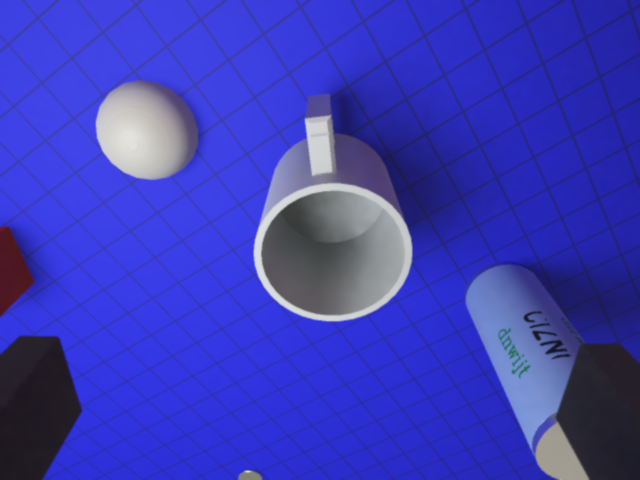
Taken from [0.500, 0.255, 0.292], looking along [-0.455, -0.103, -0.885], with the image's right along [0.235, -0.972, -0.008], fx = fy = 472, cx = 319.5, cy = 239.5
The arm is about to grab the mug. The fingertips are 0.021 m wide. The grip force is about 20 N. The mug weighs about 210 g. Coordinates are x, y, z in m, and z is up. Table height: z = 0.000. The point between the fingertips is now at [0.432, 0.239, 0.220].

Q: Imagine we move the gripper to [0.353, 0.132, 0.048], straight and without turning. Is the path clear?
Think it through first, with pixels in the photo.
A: Path of the gripper's tip: [319, 379] to [459, 301]
Height above the table: 0.220 m to 0.048 m
After 0.169 m, a finger hits the mug at [339, 315].
Answer: No
